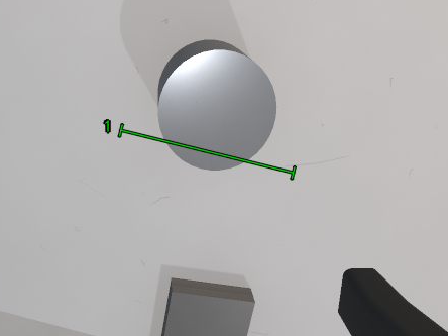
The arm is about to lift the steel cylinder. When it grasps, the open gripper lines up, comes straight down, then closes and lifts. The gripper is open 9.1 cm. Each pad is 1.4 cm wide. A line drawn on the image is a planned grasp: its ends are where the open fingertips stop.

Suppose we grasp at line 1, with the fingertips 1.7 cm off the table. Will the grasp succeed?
No
